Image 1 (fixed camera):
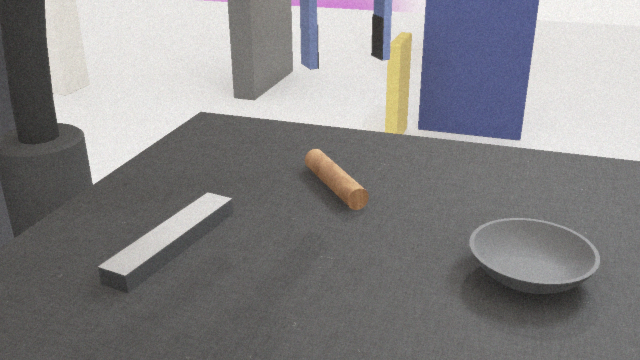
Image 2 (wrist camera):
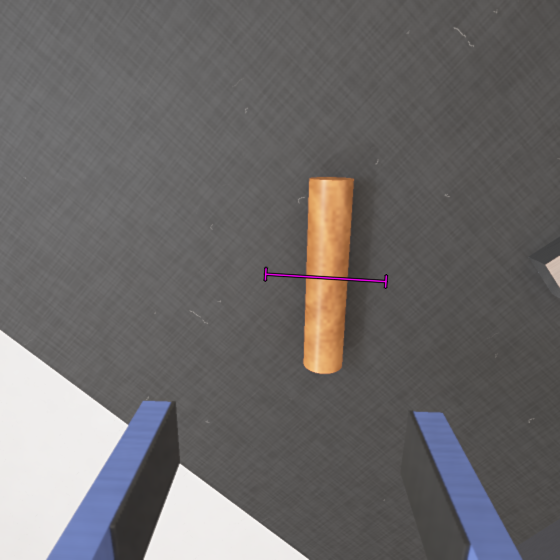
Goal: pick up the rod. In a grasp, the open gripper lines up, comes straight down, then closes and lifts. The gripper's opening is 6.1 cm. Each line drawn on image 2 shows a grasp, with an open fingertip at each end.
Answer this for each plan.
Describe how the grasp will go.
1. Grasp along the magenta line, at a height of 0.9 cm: It's held firmly, and lifts cleanly.
